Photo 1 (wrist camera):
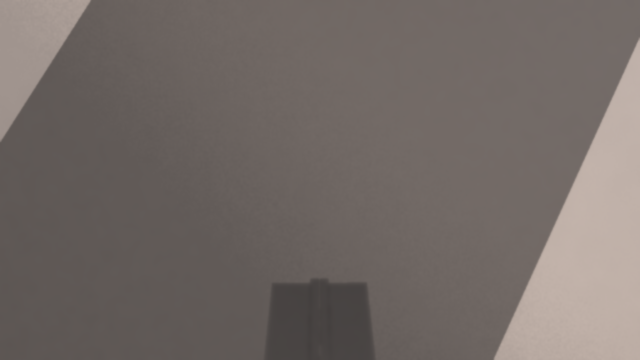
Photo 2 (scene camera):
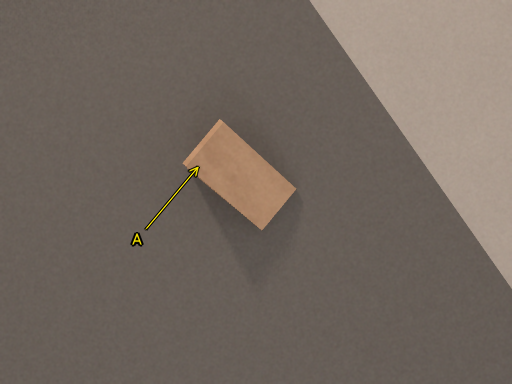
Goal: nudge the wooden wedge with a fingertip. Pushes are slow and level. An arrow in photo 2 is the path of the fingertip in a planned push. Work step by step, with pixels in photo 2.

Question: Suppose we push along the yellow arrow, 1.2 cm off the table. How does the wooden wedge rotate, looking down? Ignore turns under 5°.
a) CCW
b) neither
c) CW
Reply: Center of mass: (231, 169)
Path: (146, 228) to (197, 167)
Looking along the push, its line passes 1.1 cm left of the center of mass.
Pushing on the left turns it clockwise.
Answer: c
